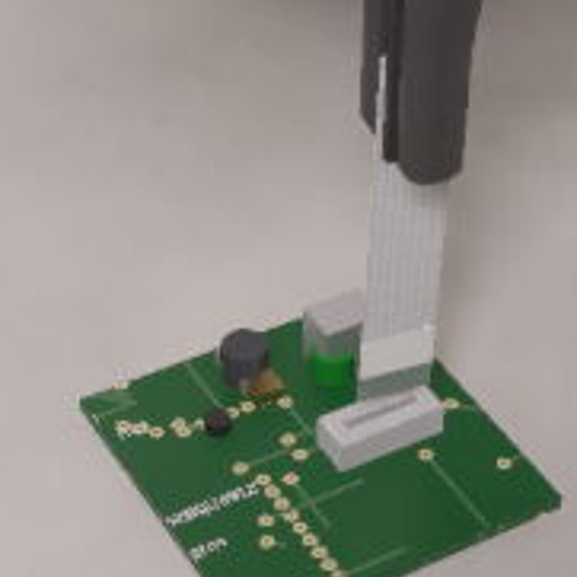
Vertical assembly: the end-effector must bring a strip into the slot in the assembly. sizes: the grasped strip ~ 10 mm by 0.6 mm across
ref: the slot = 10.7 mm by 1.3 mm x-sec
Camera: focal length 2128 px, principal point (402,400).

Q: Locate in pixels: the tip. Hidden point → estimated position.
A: (393,391)

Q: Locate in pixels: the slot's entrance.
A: (381,409)

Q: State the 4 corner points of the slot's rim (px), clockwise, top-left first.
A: (343,420), (414,392), (419,398), (348,426)

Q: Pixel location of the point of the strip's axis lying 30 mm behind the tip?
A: (409,207)

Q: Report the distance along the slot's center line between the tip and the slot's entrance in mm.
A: 2.6 mm

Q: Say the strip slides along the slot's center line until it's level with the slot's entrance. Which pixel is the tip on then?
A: (392,406)

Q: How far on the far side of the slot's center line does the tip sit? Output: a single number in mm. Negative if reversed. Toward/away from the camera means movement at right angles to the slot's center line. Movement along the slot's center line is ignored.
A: 0.7

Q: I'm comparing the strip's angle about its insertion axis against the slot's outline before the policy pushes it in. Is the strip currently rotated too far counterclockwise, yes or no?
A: No.

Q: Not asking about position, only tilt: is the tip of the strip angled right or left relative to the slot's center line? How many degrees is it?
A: left, 1°
